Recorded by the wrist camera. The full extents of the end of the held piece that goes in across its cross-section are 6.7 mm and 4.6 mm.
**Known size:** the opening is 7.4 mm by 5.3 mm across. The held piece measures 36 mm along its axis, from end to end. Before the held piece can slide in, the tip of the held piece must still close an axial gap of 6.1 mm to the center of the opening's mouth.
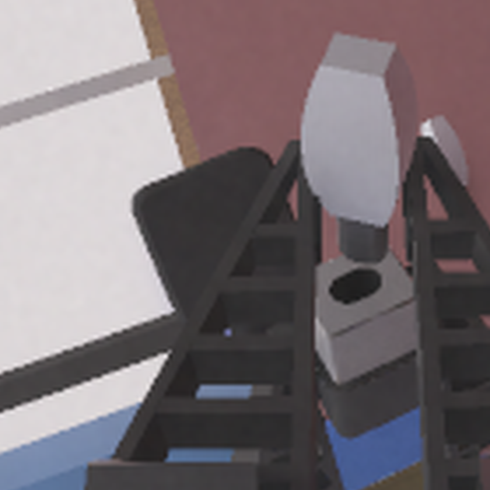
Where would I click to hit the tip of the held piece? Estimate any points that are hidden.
(363, 250)

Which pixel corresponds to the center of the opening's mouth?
(355, 285)

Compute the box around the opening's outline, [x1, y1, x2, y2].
[329, 267, 382, 303]

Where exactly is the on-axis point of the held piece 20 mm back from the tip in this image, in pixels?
(361, 153)

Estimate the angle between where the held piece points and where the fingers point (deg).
90°

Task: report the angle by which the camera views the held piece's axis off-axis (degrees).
35°

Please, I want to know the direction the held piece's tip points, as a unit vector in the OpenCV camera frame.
[0.03, 0.64, 0.77]

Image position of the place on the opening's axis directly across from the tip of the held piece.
(350, 256)

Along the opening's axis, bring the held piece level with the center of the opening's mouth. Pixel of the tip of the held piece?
(368, 279)

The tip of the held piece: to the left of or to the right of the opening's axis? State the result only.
Right

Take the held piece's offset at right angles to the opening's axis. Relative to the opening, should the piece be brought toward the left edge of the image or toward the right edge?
It should be brought toward the left edge.

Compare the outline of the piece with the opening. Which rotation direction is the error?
Clockwise

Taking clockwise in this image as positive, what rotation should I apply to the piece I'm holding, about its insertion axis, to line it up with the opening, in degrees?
-43°

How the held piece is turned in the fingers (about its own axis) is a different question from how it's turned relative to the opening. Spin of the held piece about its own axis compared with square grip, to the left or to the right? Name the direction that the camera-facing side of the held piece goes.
Left

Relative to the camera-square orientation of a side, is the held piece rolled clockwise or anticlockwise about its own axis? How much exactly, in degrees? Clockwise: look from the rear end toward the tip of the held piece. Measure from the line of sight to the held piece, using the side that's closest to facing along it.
Clockwise, 18°

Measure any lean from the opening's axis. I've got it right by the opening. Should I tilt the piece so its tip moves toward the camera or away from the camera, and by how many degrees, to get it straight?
Tip toward the camera, 7°
